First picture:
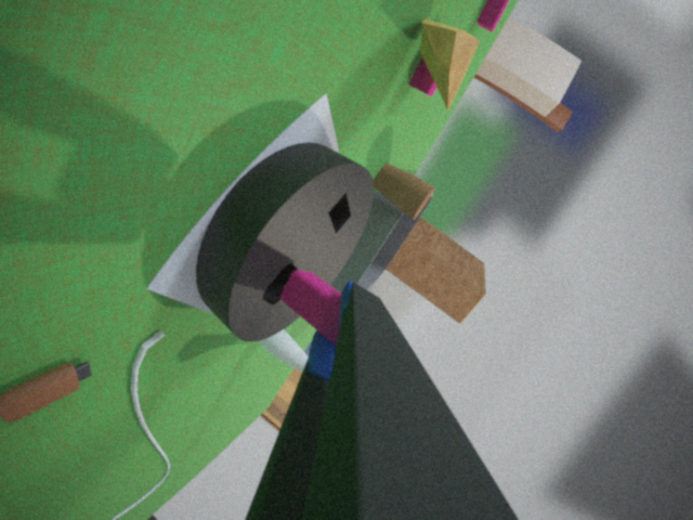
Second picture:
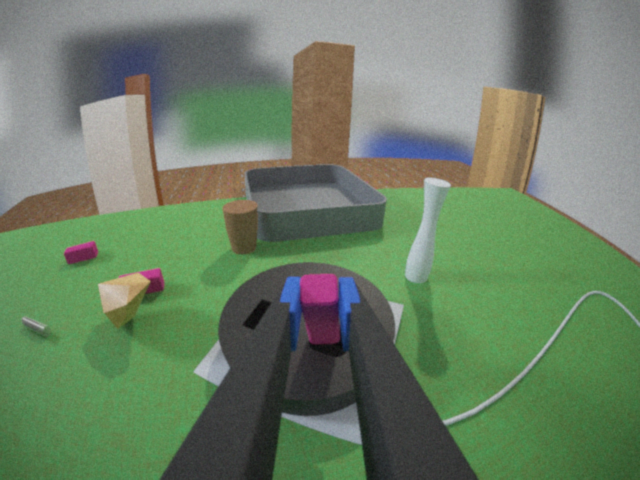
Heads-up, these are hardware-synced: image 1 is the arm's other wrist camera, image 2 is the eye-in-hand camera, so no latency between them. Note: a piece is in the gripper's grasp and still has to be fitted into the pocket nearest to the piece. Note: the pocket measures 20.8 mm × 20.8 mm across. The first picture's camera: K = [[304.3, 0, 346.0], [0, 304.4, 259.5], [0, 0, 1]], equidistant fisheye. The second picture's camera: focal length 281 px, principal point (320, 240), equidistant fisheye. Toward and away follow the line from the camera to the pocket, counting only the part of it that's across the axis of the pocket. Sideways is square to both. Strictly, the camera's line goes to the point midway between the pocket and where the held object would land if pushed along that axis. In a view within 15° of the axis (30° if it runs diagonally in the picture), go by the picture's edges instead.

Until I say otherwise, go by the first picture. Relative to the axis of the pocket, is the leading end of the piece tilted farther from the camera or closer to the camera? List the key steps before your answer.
If it were straight, the piece would be seen about 68° from end-on
It's seen about 56° from end-on
Its back end leans 68 - 56 = 12° closer to the camera, so its leading end points farther from the camera
Answer: farther
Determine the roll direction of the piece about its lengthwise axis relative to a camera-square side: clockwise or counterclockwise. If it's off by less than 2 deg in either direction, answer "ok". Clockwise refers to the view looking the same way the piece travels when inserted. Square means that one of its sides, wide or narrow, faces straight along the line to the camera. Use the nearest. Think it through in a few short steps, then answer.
Across its leading end, its midline runs from (289, 298) to (302, 271)
Square to the camera, that would run from (286, 297) to (305, 273)
So it's rolled about 20° counterclockwise
Answer: counterclockwise
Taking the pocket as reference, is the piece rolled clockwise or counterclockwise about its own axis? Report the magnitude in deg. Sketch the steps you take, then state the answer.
Across its leading end, its midline runs from (289, 298) to (302, 271)
Matched to the pocket, that would run from (286, 297) to (305, 273)
So it's rolled about 22° counterclockwise
Answer: counterclockwise, 22 deg
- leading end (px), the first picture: (296, 285)
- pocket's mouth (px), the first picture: (282, 284)
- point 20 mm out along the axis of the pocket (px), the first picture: (315, 311)
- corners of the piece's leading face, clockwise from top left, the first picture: (293, 270), (311, 273), (298, 298), (279, 297)
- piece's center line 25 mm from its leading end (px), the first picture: (336, 316)
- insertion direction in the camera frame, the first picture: [-0.78, -0.55, 0.29]
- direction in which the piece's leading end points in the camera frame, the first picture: [-0.74, -0.48, 0.48]
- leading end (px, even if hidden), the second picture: (324, 330)
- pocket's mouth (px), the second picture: (331, 338)
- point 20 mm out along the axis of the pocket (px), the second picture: (332, 314)
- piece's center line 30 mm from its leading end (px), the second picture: (320, 300)
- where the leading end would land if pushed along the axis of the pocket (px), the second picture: (324, 336)
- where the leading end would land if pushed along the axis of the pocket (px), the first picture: (287, 278)
